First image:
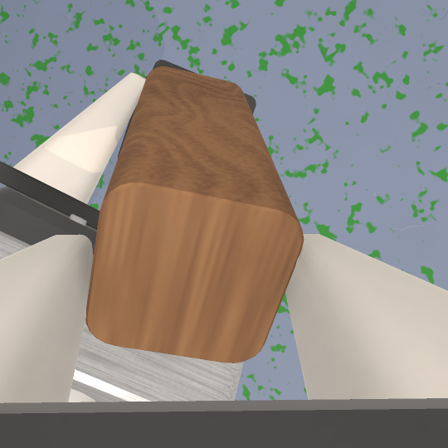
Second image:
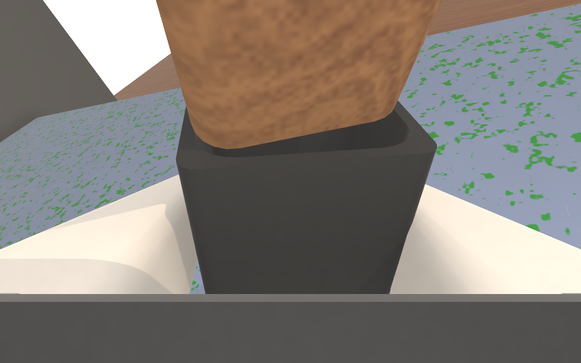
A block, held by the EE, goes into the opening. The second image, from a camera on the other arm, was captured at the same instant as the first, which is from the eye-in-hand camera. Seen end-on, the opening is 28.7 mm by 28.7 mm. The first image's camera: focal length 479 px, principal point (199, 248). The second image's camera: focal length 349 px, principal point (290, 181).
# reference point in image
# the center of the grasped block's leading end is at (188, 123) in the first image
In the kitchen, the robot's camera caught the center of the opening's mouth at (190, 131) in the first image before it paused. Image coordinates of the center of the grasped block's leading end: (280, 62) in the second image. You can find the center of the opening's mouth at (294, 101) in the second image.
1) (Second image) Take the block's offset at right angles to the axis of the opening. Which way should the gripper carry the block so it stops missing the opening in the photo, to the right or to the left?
It should carry it to the right.
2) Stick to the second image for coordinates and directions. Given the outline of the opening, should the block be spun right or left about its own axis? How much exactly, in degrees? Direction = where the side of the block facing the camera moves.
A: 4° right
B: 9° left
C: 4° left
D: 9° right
B
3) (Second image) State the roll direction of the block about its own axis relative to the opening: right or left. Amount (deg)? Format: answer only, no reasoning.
Right, 9°
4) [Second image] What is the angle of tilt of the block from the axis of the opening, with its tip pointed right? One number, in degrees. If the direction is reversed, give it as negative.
-2
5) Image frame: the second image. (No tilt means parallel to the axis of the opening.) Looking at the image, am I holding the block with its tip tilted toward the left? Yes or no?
Yes
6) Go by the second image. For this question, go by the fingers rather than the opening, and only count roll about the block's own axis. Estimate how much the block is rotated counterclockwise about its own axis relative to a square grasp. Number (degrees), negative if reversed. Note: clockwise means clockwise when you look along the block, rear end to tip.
-12
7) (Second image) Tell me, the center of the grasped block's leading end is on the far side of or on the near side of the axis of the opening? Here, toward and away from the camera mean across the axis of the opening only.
Far side
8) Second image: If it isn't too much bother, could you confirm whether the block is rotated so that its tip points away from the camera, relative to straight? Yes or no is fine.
Yes
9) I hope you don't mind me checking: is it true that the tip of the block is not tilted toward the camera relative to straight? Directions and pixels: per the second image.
Yes
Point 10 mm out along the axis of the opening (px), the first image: (196, 129)
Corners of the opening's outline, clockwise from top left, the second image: (203, 70), (356, 65), (423, 145), (191, 160)
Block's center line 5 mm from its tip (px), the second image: (281, 32)
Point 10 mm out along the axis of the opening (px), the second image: (296, 33)
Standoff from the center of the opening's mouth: 5.6 mm
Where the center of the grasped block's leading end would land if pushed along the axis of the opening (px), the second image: (280, 98)
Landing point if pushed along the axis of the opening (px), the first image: (185, 124)
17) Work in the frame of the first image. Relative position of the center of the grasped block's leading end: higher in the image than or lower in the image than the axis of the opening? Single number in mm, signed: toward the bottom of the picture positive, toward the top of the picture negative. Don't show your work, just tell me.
-1.9
